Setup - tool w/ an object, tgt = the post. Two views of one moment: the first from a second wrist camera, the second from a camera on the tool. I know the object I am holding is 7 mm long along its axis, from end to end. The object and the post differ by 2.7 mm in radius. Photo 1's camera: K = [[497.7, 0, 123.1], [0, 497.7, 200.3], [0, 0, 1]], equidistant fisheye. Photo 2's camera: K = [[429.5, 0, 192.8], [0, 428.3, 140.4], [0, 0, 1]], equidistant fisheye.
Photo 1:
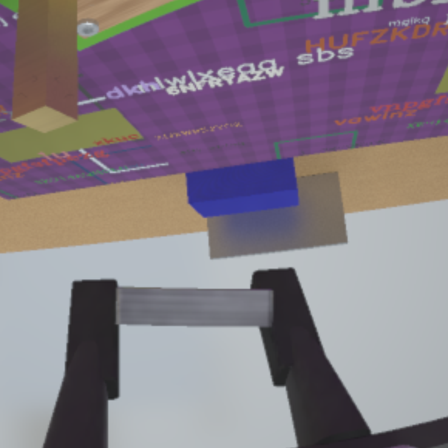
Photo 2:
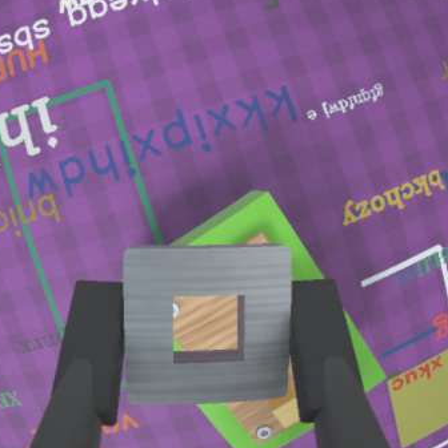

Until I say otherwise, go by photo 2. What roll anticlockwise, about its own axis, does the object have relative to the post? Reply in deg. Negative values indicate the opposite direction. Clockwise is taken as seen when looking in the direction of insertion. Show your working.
Across its leading end, its midline runs from (127, 320) to (279, 316)
Matched to the post, that would run from (140, 359) to (268, 276)
So it's rolled about 33° clockwise
=> -33
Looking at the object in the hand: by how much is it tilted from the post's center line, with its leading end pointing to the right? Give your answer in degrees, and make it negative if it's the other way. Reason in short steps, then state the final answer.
Leading end at (204, 320)
10 mm back along its center line: (211, 334)
If it were straight, that would be at (206, 337)
The difference has a component of 5.4 px to the right
At about 5.83 px/mm, that's 5.4 / 5.83 = 0.9 mm
Its rear end leans asin(0.9 / 10) = 5° that way, so its leading end points to the left
=> -5
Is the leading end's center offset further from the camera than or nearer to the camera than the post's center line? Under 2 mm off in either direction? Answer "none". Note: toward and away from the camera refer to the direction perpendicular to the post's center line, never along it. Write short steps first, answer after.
Photo 2: leading end at (204, 320), post at (290, 413)
Photo 1: leading end at (189, 290), post at (45, 120)
Let g be the gap along the axis, d the offset away from photo 2's camera, and s the offset to the right in photo 2
s ≈ -11.7 mm
In photo 2 it looks -23.2 mm out along the axis: 0.55 g + 0.84 d + 0.07 s = -23.2
In photo 1 it looks 35.6 mm out along the axis: 0.91 g - 0.36 d + 0.19 s = 35.6
Solving: g = 24.6 mm, d = -42.8 mm
=> Nearer
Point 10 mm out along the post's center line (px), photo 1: (44, 181)
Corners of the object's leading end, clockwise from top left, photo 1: (116, 286), (274, 289), (242, 292), (122, 290)
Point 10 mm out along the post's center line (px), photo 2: (298, 431)
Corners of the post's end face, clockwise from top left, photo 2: (271, 411), (295, 397), (307, 414), (285, 428)
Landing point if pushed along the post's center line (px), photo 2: (202, 290)
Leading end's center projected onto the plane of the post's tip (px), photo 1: (181, 181)
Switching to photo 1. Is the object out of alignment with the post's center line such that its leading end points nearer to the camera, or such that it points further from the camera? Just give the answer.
Nearer
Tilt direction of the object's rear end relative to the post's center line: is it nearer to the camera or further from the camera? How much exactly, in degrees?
Further, 3 degrees
